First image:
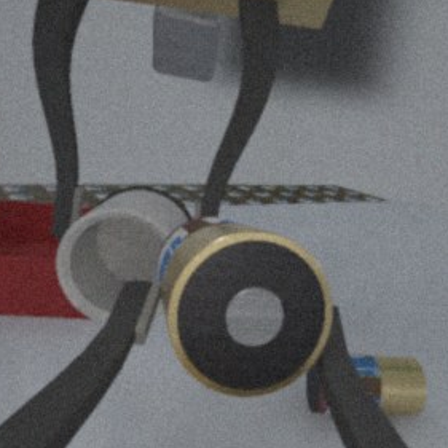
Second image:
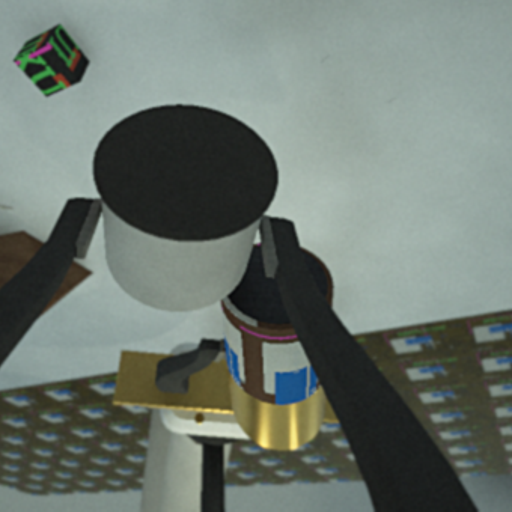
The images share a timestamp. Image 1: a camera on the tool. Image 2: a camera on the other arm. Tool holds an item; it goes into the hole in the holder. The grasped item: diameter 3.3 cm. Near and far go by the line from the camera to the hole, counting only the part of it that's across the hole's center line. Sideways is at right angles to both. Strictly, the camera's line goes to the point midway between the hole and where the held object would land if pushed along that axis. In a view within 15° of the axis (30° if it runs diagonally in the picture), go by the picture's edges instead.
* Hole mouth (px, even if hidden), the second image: (177, 243)
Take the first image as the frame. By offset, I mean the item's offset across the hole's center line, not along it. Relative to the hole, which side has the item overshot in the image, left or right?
Right
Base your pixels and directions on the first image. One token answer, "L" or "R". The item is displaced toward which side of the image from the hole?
R
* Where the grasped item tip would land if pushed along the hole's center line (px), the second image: (278, 271)
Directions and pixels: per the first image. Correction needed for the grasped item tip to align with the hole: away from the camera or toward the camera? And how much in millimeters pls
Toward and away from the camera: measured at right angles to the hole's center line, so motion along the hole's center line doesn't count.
16 mm away
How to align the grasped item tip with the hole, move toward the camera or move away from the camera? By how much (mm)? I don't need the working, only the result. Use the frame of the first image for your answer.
16 mm away
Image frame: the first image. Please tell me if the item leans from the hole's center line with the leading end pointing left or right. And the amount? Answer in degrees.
7 degrees left
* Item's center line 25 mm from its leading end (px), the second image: (276, 335)
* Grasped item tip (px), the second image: (274, 280)
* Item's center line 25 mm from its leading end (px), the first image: (222, 282)
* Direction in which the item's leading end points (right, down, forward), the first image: [-0.24, -0.09, 0.97]
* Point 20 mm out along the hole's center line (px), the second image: (173, 280)
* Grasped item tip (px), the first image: (209, 268)
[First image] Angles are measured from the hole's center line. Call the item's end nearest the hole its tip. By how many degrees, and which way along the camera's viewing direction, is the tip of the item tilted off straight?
15° away from the camera
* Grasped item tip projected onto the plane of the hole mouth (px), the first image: (210, 263)
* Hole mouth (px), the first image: (120, 269)
